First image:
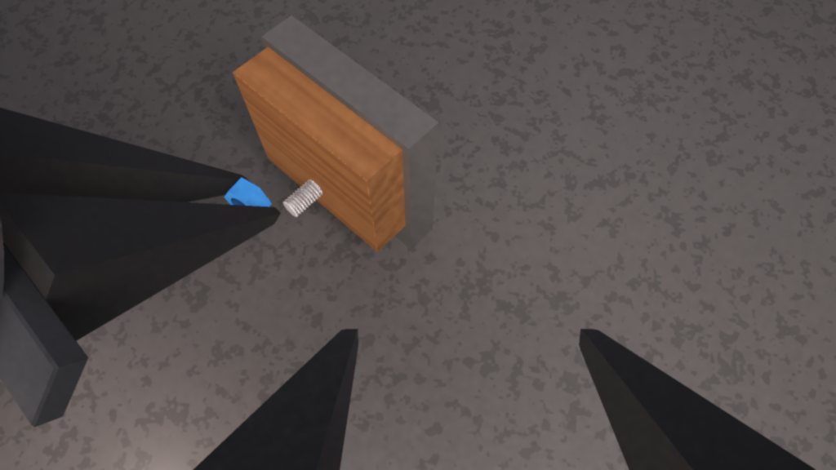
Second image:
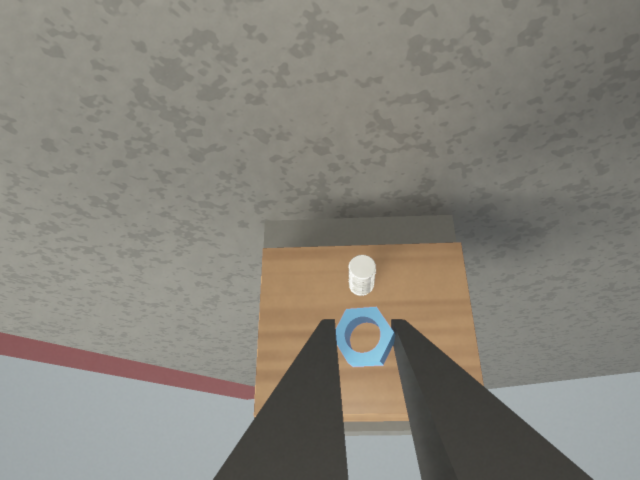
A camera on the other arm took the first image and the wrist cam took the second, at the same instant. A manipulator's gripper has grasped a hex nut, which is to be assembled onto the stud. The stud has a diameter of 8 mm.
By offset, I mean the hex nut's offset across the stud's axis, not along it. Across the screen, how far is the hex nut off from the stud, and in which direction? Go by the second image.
2.8 mm to the right
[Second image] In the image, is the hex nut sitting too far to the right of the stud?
Yes
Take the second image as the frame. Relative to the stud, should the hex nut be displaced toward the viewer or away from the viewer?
Away from the viewer
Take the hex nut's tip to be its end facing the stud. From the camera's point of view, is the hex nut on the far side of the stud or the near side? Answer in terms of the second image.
The near side
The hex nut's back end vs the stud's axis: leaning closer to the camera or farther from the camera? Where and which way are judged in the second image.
Closer
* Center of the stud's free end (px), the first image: (289, 209)
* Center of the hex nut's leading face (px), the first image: (254, 192)
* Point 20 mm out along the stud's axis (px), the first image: (248, 244)
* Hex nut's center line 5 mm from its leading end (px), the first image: (245, 203)
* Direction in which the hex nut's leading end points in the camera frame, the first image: [0.51, -0.73, 0.45]
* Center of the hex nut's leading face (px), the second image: (367, 339)
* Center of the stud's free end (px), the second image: (362, 266)
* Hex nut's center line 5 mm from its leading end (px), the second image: (363, 335)
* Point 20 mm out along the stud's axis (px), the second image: (364, 233)
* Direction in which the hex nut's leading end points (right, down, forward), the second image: [0.25, 0.37, 0.89]
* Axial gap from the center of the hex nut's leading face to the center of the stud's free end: 0.0094 m
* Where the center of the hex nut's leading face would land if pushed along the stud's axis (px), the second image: (365, 349)
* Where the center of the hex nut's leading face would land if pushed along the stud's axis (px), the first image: (275, 175)
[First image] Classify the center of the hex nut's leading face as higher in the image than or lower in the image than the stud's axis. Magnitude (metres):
Higher, 0.0123 m
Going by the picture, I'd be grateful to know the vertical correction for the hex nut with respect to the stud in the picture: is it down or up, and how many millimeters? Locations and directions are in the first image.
Down, 12.3 mm
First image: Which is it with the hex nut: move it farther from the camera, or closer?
Move it farther from the camera, 20.8 mm.
